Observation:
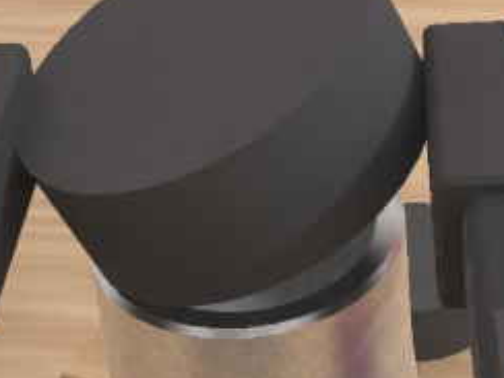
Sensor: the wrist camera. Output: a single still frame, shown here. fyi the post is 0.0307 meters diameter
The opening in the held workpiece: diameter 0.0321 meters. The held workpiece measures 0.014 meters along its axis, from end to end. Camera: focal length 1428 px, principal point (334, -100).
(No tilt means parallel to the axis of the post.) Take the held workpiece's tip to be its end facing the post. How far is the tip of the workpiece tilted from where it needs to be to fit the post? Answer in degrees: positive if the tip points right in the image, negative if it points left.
+20.7°

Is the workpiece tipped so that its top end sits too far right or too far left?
left

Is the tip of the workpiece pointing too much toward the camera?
No

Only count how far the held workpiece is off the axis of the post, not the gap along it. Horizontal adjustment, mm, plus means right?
-2 mm

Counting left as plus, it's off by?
-2 mm
